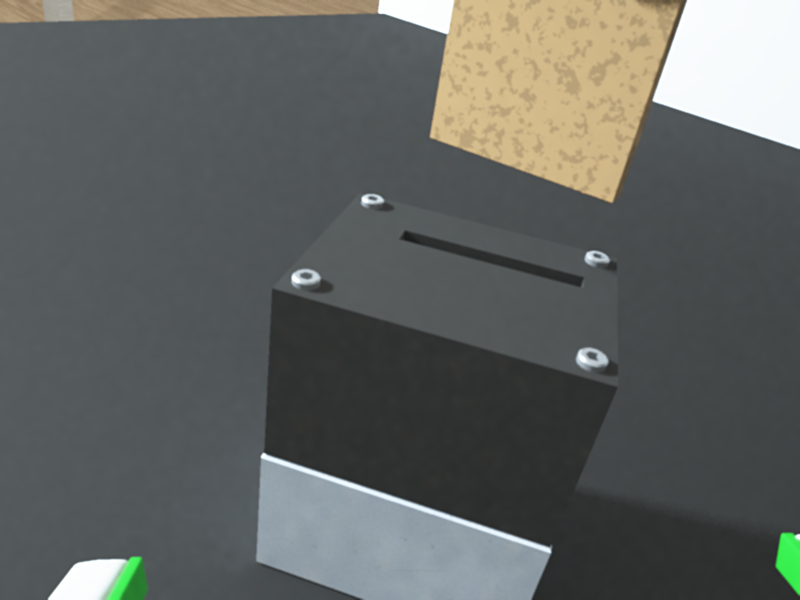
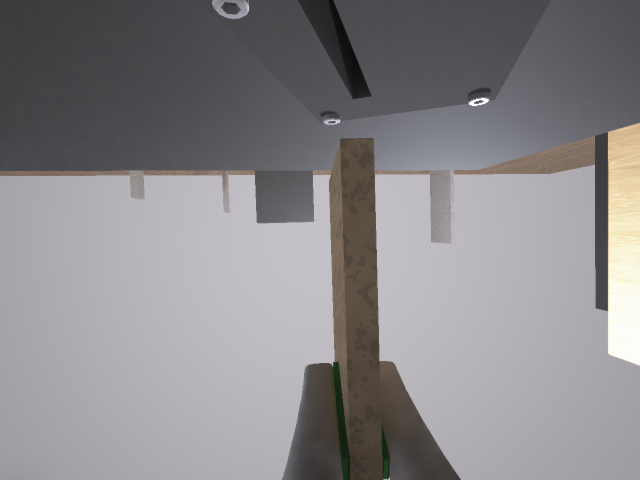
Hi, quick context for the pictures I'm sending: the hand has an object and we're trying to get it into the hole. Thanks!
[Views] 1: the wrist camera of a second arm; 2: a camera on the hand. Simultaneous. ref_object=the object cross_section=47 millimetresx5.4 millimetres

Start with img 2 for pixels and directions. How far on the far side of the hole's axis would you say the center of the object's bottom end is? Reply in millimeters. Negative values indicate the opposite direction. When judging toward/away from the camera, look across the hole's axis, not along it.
-1.2

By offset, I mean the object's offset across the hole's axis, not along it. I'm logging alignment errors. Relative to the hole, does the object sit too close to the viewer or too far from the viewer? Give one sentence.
It sits too close to the viewer.

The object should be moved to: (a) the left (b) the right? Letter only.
b

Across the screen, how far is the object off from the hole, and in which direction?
0.6 mm to the left

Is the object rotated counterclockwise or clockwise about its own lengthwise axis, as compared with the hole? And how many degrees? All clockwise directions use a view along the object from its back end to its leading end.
Clockwise, 18 deg

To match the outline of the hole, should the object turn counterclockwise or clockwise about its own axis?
Counterclockwise

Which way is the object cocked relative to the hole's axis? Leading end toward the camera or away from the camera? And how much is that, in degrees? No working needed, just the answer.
0 deg
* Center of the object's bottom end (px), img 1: (519, 166)
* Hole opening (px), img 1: (491, 258)
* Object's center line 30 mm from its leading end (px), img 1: (554, 30)
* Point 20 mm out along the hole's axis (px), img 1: (509, 185)
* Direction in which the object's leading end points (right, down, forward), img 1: [-0.14, 0.83, 0.53]
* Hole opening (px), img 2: (344, 59)
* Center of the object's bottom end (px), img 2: (344, 166)
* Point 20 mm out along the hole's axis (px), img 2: (346, 145)
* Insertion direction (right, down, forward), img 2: [-0.03, -1.00, -0.03]
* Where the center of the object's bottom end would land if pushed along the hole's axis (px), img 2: (341, 57)
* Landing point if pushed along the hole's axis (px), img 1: (496, 258)
